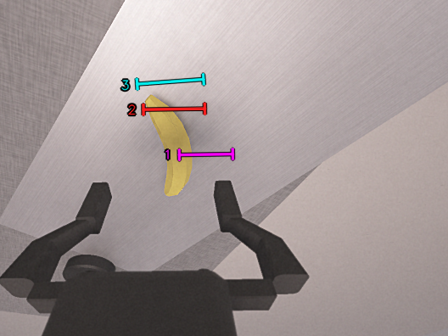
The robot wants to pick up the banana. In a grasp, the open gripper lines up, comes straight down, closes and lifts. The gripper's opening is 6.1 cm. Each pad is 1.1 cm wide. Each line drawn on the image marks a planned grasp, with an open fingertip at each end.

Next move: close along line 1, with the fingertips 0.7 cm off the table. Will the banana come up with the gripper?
No
